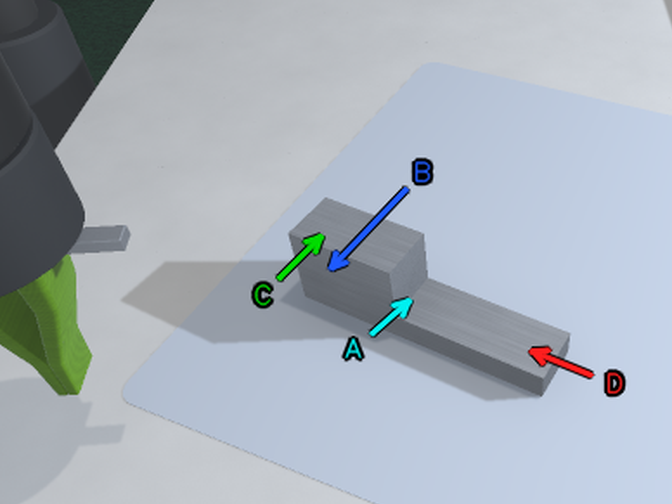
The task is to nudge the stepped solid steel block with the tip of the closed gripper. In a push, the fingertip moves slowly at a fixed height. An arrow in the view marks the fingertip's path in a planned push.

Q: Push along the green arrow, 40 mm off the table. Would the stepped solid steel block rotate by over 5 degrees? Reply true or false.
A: true
